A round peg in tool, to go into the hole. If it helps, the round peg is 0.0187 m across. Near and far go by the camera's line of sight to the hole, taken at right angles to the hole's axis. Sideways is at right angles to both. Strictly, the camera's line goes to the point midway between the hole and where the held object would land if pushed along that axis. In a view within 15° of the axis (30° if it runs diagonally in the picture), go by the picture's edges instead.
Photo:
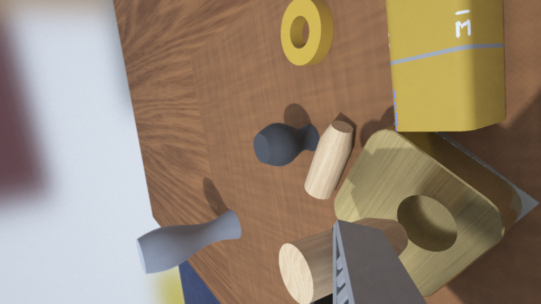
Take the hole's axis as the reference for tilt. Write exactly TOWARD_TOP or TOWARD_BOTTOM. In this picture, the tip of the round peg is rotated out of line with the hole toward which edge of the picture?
TOWARD_BOTTOM
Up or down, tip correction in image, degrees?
Up 11°
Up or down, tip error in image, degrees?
Down 11°
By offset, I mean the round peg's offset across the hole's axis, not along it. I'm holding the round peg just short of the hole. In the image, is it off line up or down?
up
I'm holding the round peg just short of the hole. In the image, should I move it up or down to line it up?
down
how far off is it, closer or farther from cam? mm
farther, 3.0 mm
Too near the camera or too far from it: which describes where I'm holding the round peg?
Too far from it.
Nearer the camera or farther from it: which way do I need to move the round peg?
Nearer the camera.
